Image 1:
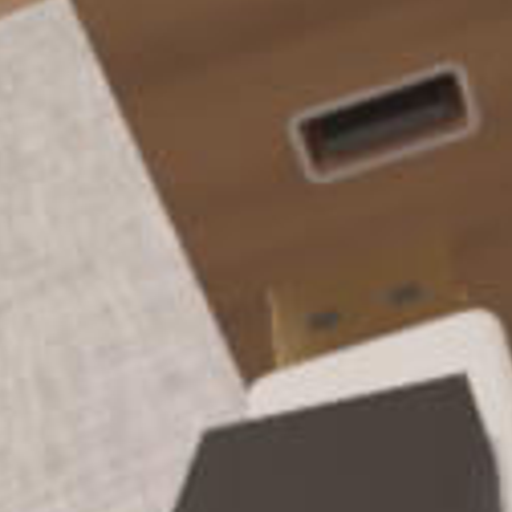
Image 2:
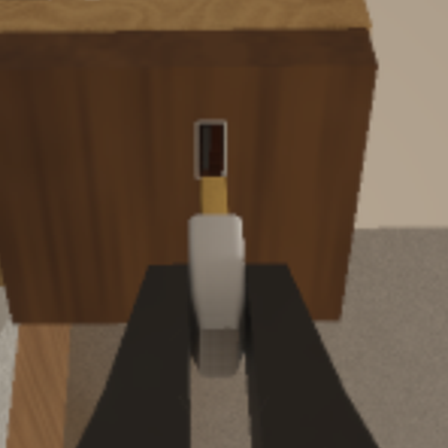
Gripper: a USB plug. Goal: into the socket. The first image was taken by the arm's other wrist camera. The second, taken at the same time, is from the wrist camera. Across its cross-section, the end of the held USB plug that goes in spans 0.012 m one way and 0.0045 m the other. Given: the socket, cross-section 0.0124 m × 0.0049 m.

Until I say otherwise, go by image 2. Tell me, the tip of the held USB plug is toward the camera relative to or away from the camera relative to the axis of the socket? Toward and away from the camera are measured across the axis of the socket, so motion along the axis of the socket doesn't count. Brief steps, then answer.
Image 2: tip at (213, 203), socket at (210, 150)
Image 1: tip at (366, 287), socket at (384, 124)
Let g be the gap along the axis, d the offset away from image 2's camera, and s the offset to the right in image 2
s ≈ 0.1 mm
In image 2 it looks 9.1 mm out along the axis: 0.58 g + 0.81 d = 9.1
In image 1 it looks -3.6 mm across the axis (right is positive): 0.99 d - 0.13 s = -3.6
Solving: g = 20.7 mm, d = -3.6 mm
So: Toward
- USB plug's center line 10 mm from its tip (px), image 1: (382, 374)
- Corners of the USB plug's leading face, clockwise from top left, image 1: (268, 288), (444, 230), (463, 286), (290, 341)
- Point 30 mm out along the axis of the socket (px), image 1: (437, 349)
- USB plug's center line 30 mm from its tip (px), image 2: (217, 328)
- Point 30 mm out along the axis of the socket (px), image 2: (214, 255)
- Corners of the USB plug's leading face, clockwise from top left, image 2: (200, 175), (226, 175), (225, 230), (200, 230)
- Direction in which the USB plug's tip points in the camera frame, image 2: [0.00, -0.70, 0.71]
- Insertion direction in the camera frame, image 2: [0.00, -0.70, 0.71]
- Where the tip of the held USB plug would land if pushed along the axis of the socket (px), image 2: (210, 134)
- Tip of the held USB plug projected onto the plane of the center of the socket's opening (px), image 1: (338, 139)

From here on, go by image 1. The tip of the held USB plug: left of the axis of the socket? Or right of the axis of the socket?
Left
